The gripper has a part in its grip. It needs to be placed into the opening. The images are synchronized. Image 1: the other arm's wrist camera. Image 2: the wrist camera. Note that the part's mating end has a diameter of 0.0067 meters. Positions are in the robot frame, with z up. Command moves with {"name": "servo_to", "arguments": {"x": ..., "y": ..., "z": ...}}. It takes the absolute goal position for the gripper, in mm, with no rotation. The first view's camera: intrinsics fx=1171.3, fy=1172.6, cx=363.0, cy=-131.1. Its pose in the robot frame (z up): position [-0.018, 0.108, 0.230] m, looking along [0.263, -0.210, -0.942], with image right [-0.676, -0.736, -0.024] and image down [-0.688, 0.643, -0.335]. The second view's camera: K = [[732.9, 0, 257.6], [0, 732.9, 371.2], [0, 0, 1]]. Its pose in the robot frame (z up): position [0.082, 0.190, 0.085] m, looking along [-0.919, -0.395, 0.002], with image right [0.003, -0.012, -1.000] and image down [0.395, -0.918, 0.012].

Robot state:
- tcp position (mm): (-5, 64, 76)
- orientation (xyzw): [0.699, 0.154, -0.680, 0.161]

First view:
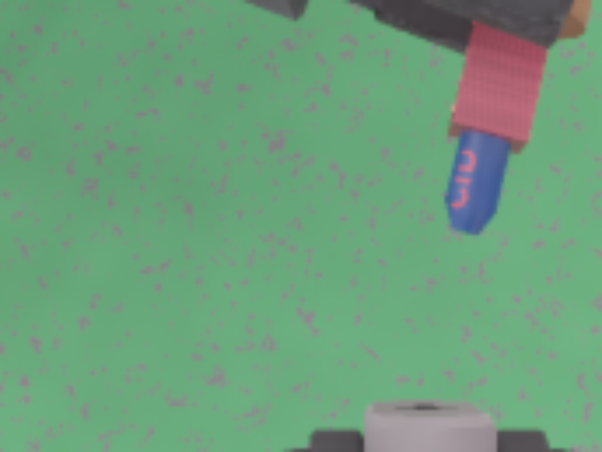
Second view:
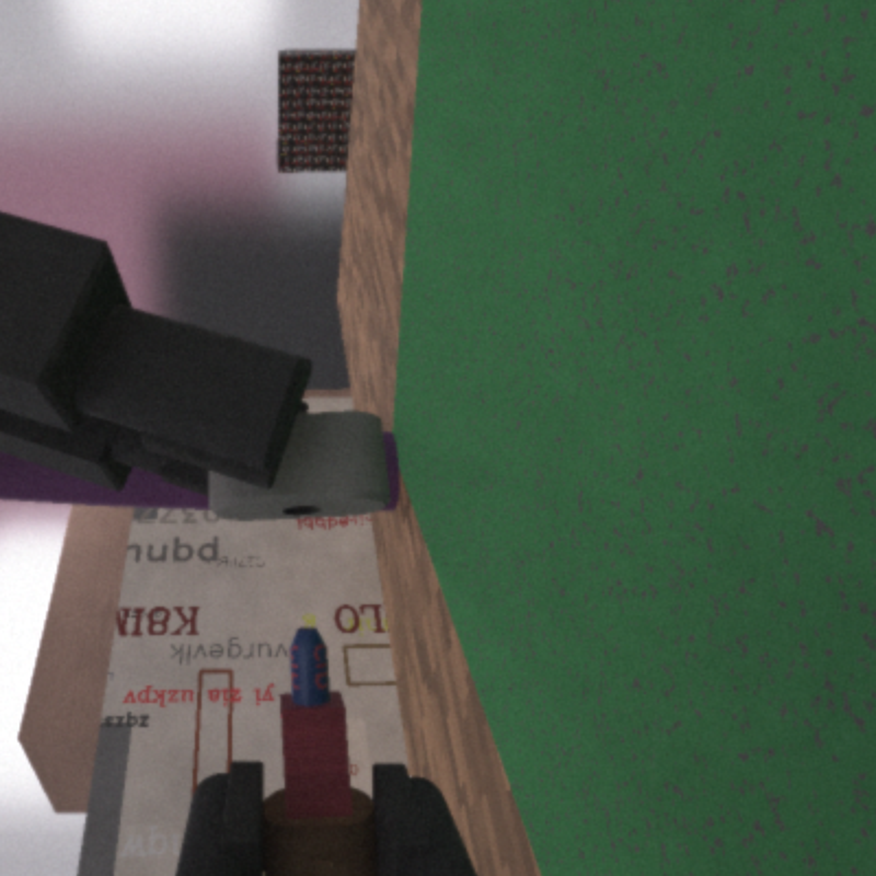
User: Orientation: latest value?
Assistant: [0.699, 0.154, -0.680, 0.161]
